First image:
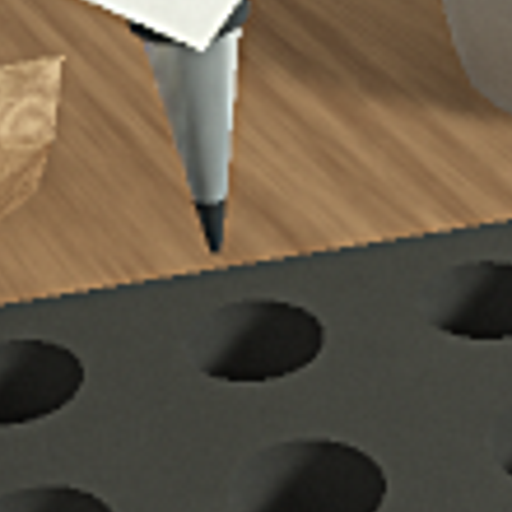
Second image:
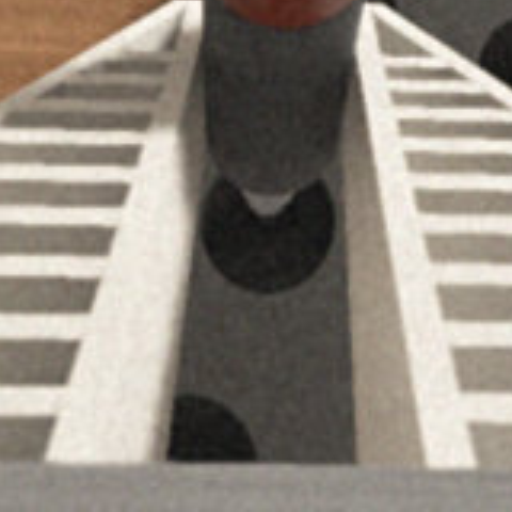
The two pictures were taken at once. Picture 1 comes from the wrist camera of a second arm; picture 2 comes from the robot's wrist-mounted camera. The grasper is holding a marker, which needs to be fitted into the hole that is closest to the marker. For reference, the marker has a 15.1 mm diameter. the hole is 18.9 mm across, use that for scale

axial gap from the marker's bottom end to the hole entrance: 14.7 mm
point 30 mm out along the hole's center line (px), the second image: (270, 138)
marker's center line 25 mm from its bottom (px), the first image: (196, 80)
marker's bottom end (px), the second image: (265, 216)
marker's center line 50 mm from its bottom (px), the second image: (277, 70)
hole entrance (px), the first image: (253, 339)
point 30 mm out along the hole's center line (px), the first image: (237, 137)
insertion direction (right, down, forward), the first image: [0.07, 0.95, 0.30]
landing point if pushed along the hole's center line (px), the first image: (224, 349)
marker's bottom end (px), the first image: (215, 250)
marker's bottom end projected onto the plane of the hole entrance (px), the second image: (264, 252)
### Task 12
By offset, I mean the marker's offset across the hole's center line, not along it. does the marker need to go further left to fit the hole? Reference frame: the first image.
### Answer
no
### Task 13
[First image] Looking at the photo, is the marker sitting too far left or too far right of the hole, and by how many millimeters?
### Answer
Too far left, 3.9 mm
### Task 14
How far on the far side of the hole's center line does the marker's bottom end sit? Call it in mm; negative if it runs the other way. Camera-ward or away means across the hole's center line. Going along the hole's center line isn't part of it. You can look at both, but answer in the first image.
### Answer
-1.5
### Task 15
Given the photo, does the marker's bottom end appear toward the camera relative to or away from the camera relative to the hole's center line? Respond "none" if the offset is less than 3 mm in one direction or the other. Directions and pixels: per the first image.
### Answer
none
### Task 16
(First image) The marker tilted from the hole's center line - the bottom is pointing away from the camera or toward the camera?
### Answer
away
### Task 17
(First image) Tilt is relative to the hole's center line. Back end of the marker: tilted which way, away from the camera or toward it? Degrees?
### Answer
Toward the camera, 2°
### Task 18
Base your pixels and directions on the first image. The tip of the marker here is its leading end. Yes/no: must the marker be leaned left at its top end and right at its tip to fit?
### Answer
no
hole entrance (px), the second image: (268, 220)
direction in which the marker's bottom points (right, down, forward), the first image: [0.10, 0.94, 0.33]
